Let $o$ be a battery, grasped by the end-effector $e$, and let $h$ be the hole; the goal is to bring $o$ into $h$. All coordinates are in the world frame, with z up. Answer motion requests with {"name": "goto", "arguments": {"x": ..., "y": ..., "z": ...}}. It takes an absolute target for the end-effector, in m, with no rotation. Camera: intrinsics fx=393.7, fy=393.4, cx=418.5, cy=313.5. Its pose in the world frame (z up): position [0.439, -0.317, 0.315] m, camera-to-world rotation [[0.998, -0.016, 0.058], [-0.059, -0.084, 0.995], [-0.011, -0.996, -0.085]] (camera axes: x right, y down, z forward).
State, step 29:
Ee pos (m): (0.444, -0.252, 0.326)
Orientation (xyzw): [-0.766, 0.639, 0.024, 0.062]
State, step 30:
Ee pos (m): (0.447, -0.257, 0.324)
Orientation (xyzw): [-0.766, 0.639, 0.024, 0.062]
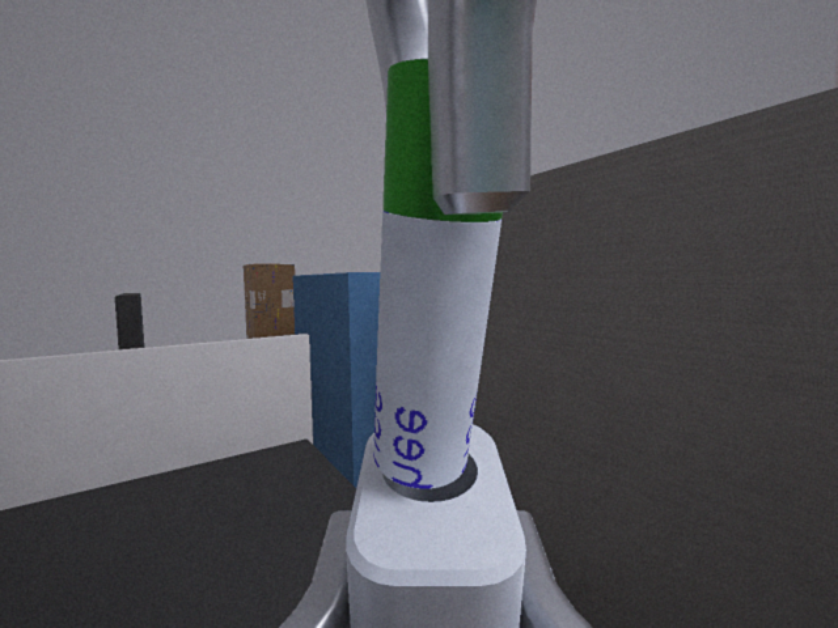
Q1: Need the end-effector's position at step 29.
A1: (0.444, -0.252, 0.326)
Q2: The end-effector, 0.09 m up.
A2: {"name": "goto", "arguments": {"x": 0.447, "y": -0.257, "z": 0.414}}
